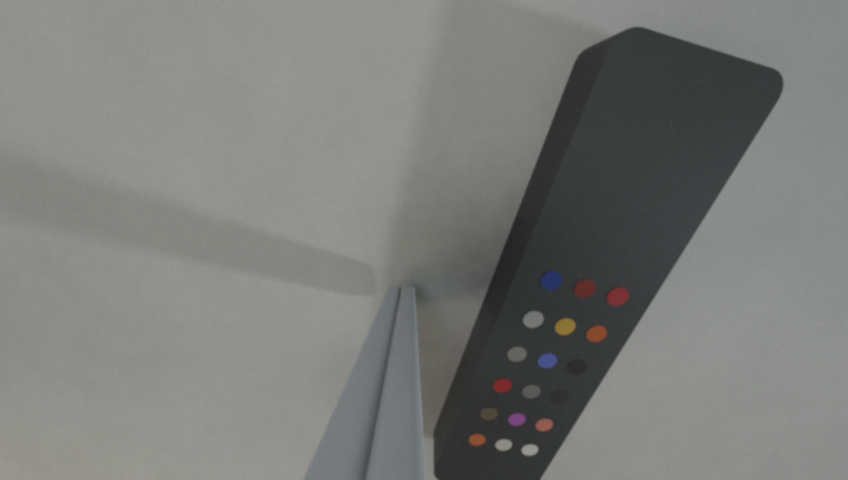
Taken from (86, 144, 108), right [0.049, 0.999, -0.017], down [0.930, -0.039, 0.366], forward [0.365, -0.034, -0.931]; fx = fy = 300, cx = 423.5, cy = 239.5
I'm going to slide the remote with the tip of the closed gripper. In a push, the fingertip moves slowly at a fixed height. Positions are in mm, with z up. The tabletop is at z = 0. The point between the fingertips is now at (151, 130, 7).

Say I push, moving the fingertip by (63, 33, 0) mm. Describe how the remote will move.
It slides, and turns counterclockwise by about 10° (seen from above).

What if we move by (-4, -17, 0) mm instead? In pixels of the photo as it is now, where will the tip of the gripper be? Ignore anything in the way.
(356, 295)

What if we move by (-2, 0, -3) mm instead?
(401, 292)
